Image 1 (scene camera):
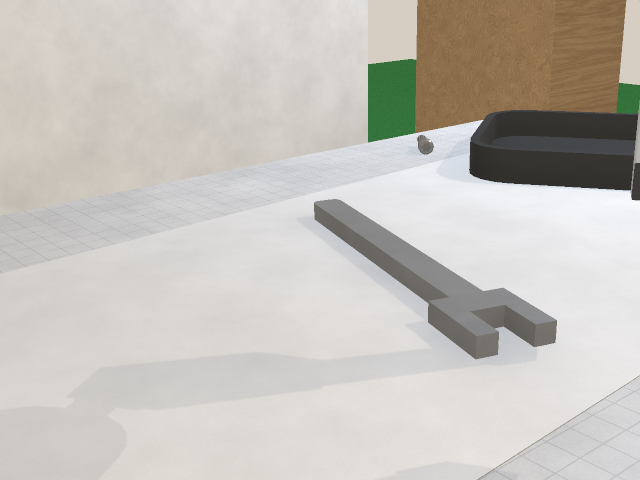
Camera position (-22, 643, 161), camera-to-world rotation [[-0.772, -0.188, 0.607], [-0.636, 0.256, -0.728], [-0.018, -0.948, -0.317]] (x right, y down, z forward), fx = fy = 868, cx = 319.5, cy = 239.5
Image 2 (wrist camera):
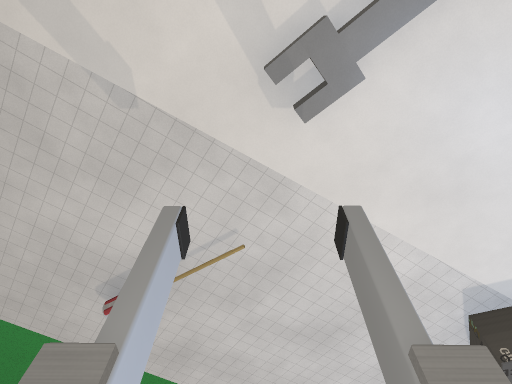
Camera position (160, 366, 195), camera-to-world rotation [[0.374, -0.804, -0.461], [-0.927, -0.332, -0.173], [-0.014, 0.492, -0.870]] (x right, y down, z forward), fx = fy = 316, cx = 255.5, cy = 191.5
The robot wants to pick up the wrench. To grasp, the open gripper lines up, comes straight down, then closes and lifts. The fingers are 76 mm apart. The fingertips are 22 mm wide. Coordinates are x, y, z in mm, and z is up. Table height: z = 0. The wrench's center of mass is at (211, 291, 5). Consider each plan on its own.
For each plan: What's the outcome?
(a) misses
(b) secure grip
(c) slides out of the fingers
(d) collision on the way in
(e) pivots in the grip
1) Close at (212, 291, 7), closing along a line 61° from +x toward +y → b
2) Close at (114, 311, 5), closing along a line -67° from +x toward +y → c
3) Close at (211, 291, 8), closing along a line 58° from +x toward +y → b
